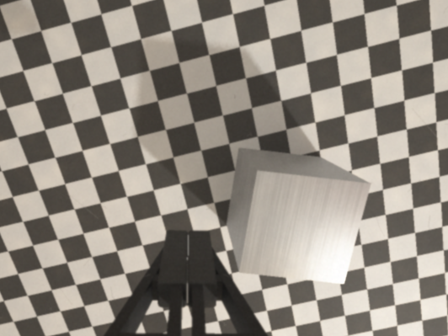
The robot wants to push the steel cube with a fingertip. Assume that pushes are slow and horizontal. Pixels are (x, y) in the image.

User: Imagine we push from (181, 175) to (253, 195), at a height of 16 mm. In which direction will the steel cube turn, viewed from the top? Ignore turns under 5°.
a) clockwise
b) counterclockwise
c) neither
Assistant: c
